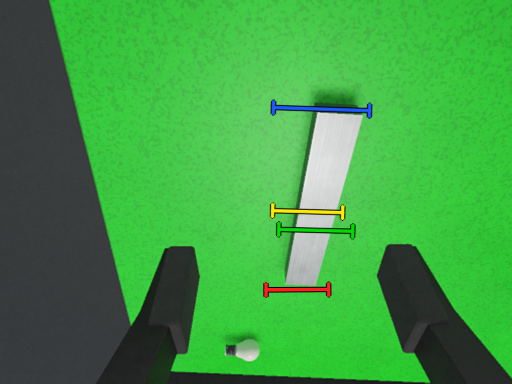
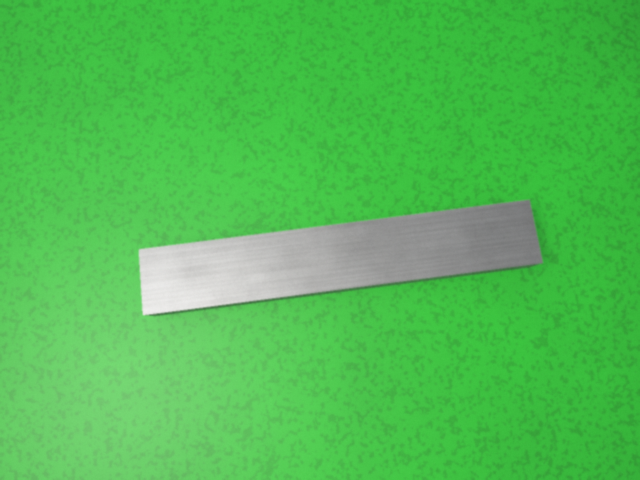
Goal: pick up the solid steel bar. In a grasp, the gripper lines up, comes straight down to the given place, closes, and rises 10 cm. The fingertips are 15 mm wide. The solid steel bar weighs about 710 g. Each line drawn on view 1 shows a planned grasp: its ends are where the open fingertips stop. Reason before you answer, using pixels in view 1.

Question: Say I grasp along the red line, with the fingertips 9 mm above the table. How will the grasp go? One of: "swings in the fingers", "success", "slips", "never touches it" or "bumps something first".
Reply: Open fingertips: [266, 289] and [328, 289]
Way in: clear.
Between the pads: nothing. They close 9 mm to the side of it.
Answer: never touches it
